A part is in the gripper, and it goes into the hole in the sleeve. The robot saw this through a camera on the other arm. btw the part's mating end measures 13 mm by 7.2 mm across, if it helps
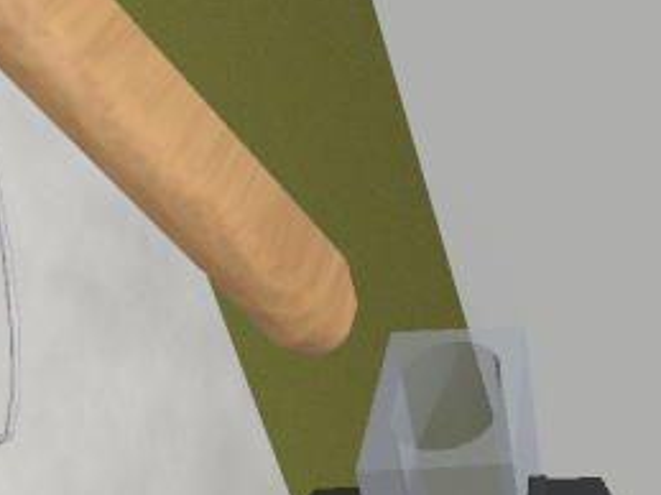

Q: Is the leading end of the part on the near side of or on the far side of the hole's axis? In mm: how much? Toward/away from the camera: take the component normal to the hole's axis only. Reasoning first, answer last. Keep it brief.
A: Leading end at (336, 326), hole at (447, 392)
Gap along the axis ≈ 1.2 mm
Pushed straight in, it lands at (338, 335)
Its miss has a component of 78.8 px to the far side
Scale that way ≈ 6.24 px/mm
Offset = 78.8 / 6.24 = 12.6 mm
Answer: 12.6 mm to the far side
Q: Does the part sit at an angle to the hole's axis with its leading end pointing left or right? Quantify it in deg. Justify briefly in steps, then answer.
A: Leading end at (336, 326)
30 mm back along its center line: (121, 98)
If it were straight, that would be at (271, 48)
The difference has a component of 162.6 px left
At about 12.19 px/mm, that's 162.6 / 12.19 = 13.3 mm
Its tail end leans asin(13.3 / 30) = 26° that way, so its leading end points right
Answer: 26 degrees right
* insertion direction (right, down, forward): [0.05, 0.85, 0.52]
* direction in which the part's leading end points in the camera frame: [0.50, 0.71, 0.50]
